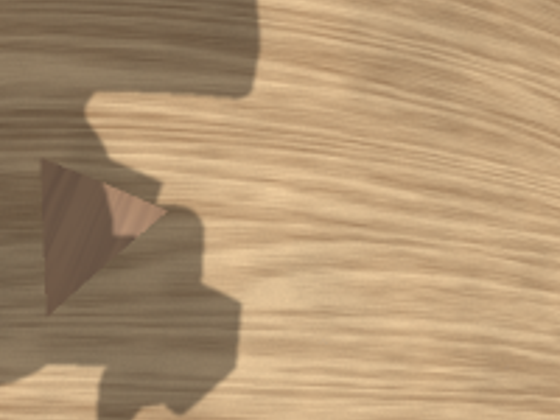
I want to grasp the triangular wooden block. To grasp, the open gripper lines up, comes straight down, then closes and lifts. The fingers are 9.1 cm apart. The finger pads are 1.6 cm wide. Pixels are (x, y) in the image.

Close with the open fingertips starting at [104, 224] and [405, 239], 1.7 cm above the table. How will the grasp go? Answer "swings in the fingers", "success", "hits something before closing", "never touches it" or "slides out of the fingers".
hits something before closing
